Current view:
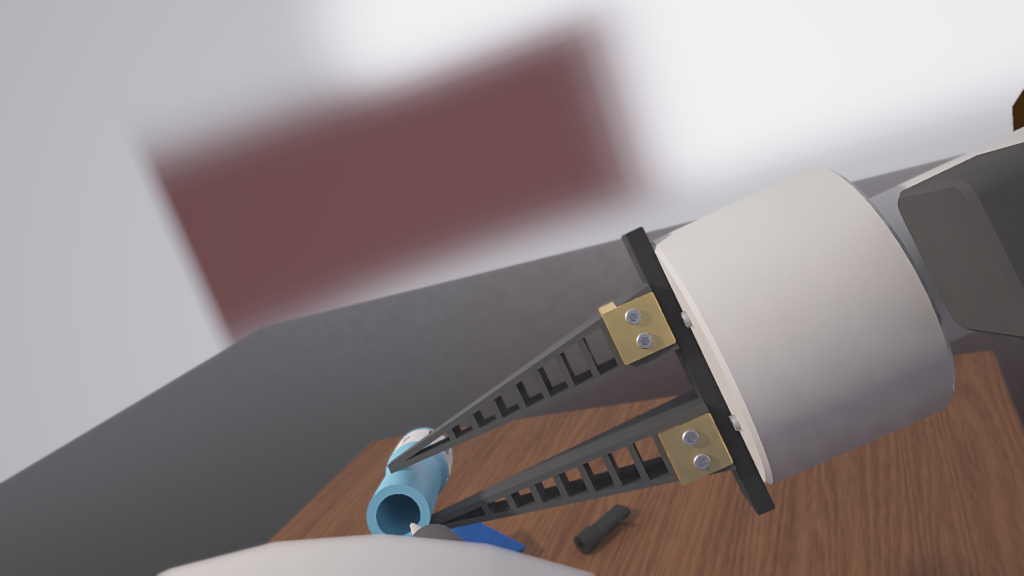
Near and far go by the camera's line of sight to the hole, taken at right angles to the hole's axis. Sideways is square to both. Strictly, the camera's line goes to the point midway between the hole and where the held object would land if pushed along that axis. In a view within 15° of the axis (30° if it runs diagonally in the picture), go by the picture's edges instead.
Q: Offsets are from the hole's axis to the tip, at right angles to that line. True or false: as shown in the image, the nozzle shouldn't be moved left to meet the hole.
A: False

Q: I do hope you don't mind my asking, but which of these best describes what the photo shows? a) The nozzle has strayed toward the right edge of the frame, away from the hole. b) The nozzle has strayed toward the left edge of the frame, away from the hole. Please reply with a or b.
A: a

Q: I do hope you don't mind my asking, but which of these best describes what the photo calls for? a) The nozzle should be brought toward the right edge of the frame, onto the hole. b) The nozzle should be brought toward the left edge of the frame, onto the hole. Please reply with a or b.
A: b

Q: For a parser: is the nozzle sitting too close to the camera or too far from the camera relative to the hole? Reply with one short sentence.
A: It is too close to the camera.

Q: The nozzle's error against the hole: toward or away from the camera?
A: Toward

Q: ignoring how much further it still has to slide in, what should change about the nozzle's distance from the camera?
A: make it farther

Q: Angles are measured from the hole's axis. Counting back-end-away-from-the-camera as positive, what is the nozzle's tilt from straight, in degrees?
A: -13 degrees

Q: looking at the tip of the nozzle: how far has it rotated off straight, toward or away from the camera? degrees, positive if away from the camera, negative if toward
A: +13°

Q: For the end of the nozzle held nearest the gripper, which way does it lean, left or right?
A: right

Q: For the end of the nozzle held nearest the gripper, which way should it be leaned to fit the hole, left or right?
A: left
